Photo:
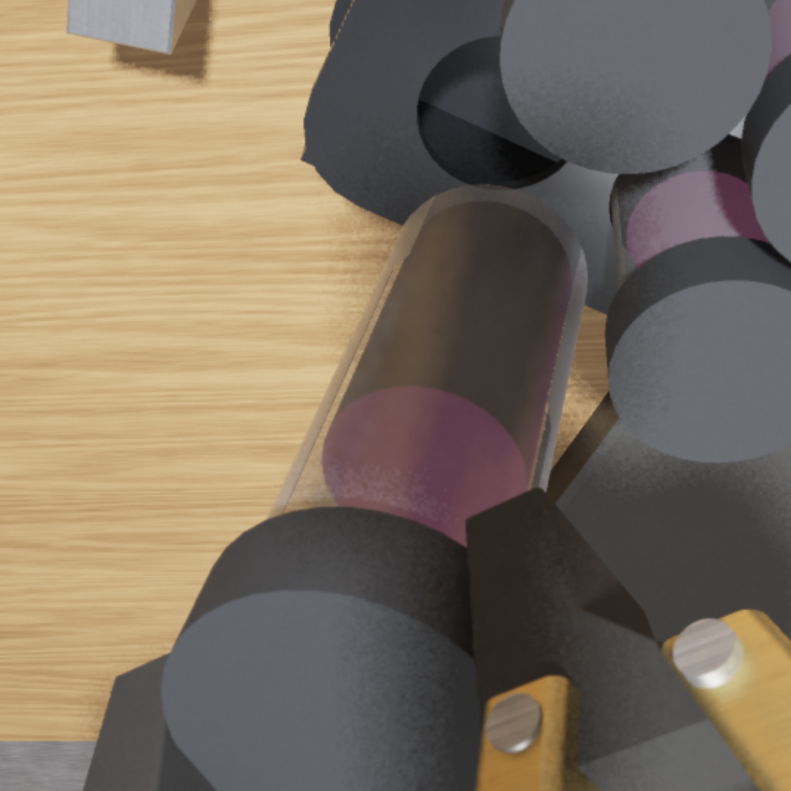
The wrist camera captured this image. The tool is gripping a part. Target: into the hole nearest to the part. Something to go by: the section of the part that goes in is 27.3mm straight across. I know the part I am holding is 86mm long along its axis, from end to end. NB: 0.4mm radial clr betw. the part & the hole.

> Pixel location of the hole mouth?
(501, 115)
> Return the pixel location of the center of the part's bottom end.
(489, 271)
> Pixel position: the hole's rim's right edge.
(587, 117)
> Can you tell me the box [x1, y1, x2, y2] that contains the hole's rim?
[416, 36, 586, 190]
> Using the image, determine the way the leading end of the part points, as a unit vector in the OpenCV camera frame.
[0.22, -0.53, 0.82]
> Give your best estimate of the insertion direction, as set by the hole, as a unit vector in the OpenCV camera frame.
[0.08, -0.61, 0.79]
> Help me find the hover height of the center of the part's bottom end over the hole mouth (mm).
45.8 mm
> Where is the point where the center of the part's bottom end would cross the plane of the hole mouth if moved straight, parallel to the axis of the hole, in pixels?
(495, 118)
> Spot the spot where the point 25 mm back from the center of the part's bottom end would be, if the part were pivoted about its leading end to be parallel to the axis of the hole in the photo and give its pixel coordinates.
(485, 381)
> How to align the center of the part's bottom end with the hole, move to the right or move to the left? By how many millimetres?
Right, 1.0 mm
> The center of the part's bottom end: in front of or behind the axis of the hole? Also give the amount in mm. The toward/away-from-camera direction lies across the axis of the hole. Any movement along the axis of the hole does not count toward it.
Behind, 0.5 mm
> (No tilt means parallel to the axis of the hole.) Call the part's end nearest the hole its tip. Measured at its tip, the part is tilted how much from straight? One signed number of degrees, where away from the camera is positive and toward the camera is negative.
+5°
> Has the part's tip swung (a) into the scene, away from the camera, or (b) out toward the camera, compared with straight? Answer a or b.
a
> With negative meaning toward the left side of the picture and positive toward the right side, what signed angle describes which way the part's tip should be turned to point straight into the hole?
-8°
